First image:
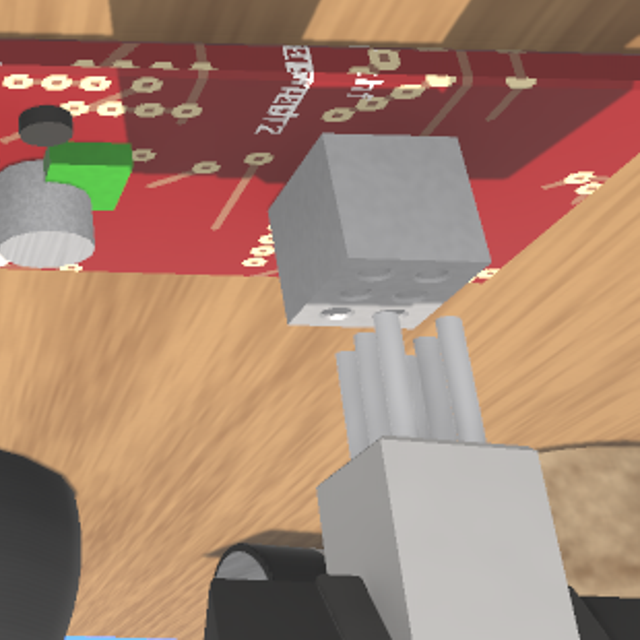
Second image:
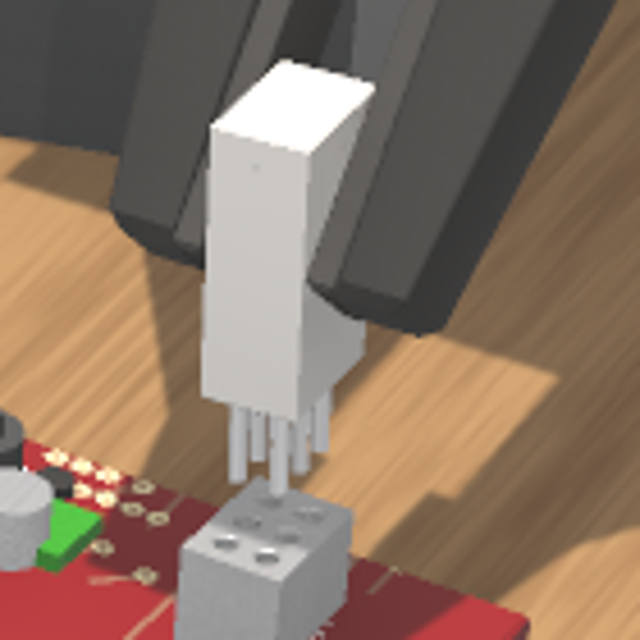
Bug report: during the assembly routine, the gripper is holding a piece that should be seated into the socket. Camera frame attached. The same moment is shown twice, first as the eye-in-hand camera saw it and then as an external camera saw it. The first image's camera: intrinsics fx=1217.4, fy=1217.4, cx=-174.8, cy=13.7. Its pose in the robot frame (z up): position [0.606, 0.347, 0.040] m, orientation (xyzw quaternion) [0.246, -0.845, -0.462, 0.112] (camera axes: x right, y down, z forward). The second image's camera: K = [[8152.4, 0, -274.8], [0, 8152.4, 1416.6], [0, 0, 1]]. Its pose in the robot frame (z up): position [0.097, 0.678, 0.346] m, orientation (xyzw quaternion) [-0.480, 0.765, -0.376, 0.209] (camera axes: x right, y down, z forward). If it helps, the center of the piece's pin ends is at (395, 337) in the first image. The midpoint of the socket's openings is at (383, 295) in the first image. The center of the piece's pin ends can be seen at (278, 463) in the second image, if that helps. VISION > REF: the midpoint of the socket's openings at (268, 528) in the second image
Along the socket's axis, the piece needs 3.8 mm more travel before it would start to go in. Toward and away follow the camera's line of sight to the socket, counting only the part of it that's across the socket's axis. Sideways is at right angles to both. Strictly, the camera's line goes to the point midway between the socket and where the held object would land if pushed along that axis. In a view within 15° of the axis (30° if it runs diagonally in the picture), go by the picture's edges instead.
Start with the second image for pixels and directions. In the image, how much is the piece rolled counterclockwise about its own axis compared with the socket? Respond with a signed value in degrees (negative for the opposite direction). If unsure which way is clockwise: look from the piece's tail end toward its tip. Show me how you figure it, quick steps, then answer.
Across its tip, its midline runs from (251, 456) to (304, 471)
Matched to the socket, that would run from (252, 455) to (304, 471)
So it's rolled about 1° counterclockwise
Answer: 1
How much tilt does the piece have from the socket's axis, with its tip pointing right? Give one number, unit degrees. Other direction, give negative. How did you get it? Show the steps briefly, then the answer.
Tip at (278, 463)
30 mm back along its center line: (294, 111)
If it were straight, that would be at (312, 116)
The difference has a component of 18.1 px left
At about 13.63 px/mm, that's 18.1 / 13.63 = 1.3 mm
Its tail end leans asin(1.3 / 30) = 2° that way, so its tip points right
Answer: 2
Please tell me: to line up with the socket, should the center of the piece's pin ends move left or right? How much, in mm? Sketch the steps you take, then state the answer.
Tip at (278, 463), socket at (268, 528)
Gap along the axis ≈ 3.8 mm
Pushed straight in, it lands at (273, 505)
Its miss has a component of 3.1 px right
Scale that way ≈ 13.19 px/mm
Offset = 3.1 / 13.19 = 0.2 mm
Answer: left, 0.2 mm
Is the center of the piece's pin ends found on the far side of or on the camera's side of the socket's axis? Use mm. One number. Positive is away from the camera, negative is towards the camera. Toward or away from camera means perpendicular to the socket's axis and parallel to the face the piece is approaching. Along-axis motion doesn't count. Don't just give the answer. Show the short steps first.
The second image: tip at (278, 463), socket at (268, 528)
The first image: tip at (395, 337), socket at (383, 295)
Let g be the gap along the axis, d the offset away from the second image's camera, and s the offset to the right in the second image
s ≈ 0.2 mm
In the second image it looks 5.0 mm out along the axis: 0.84 g + 0.54 d = 5.0
In the first image it looks 2.5 mm out along the axis: 0.94 g - 0.33 d - 0.01 s = 2.5
Solving: g = 3.8 mm, d = 3.3 mm
Answer: 3.3
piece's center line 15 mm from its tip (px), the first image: (442, 611)
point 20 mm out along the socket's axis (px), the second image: (290, 301)
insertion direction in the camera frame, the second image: [-0.04, 0.78, 0.63]
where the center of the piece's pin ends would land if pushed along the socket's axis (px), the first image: (382, 277)
